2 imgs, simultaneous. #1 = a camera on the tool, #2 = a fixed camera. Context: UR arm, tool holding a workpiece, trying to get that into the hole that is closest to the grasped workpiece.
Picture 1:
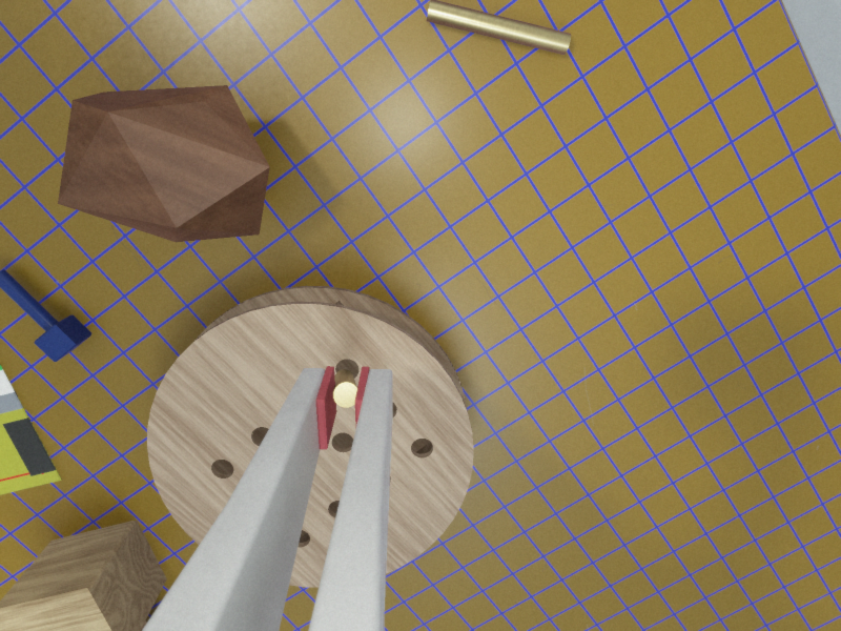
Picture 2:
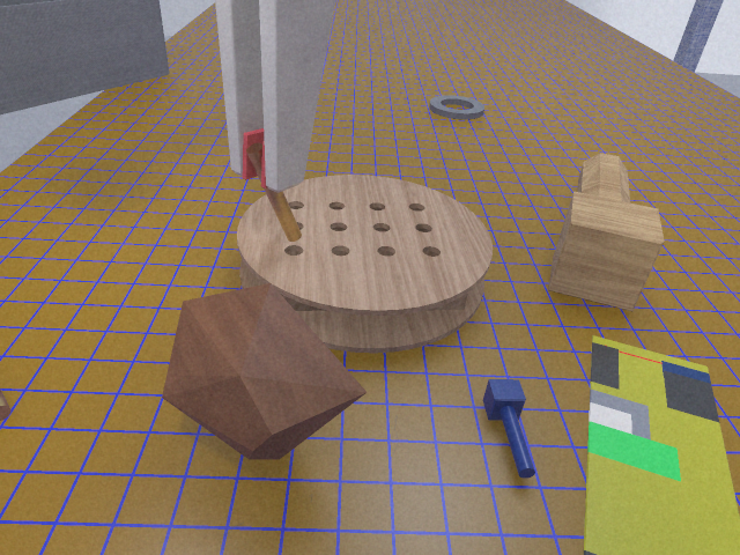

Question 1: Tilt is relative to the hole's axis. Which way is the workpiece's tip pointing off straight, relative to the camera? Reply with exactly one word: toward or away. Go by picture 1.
away
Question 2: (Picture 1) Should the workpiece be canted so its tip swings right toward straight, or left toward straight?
Right
